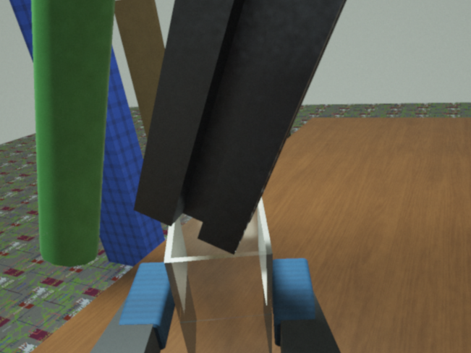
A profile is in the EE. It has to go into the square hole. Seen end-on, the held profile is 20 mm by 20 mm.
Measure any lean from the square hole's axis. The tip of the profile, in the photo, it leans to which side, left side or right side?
left
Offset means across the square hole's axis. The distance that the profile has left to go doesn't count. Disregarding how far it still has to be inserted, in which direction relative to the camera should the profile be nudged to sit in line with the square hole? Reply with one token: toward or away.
away
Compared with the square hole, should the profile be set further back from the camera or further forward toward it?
Further back
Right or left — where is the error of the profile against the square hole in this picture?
Left
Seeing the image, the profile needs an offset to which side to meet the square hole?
The right
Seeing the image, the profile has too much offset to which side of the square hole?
The left
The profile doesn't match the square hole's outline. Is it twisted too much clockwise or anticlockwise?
clockwise
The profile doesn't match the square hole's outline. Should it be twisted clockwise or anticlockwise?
anticlockwise
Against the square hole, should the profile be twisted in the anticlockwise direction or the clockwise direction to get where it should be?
anticlockwise
